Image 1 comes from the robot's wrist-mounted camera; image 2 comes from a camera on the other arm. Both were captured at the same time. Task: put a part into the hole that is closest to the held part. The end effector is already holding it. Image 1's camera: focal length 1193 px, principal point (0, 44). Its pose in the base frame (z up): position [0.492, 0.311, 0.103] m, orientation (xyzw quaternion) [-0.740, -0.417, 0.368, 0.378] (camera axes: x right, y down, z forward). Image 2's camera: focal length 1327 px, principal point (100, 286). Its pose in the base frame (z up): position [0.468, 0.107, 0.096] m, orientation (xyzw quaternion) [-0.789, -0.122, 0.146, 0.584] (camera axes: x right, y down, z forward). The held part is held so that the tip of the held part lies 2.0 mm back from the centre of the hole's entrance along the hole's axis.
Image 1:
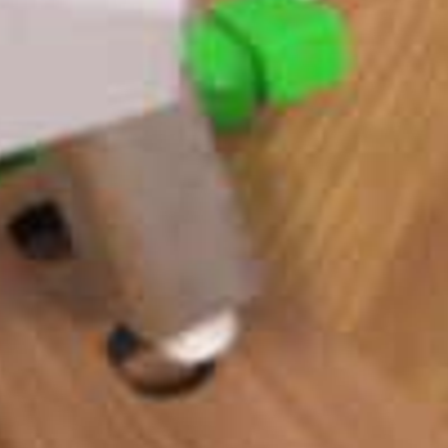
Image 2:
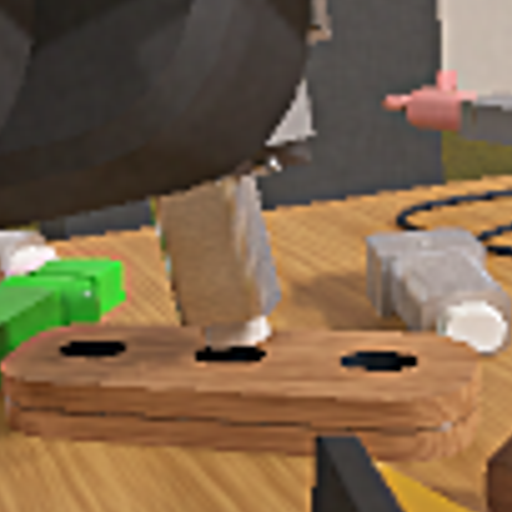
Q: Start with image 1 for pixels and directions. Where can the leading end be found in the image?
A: (188, 328)
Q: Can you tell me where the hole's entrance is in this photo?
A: (159, 352)
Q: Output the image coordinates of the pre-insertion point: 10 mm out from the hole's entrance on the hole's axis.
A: (144, 285)
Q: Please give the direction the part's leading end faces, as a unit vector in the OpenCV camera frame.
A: [0.34, 0.88, 0.32]
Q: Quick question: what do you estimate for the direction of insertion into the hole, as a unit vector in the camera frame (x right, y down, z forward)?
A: [0.23, 0.87, 0.44]
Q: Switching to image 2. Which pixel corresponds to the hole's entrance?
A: (229, 354)
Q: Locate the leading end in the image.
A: (238, 339)
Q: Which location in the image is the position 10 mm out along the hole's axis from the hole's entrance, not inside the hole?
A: (226, 307)
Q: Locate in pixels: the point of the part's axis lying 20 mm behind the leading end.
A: (215, 246)
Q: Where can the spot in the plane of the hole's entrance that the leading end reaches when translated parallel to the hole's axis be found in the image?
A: (238, 348)
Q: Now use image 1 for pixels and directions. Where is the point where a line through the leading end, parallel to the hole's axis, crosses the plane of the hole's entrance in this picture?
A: (191, 341)
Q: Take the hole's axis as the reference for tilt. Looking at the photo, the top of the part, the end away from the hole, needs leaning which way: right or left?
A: right
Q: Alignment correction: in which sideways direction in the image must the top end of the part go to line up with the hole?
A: Right
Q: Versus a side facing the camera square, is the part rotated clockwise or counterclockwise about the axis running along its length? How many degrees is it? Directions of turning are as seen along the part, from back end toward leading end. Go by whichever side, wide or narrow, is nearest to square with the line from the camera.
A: 17° counterclockwise
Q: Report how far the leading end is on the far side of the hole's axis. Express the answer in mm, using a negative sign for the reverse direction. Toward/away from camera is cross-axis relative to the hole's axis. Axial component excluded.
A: +1
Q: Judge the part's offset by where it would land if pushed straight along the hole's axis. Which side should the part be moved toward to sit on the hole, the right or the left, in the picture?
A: left
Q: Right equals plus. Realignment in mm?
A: -4 mm
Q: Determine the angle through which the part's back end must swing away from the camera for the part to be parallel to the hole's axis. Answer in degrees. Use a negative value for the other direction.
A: -7
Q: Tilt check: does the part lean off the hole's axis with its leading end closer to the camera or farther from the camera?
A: closer
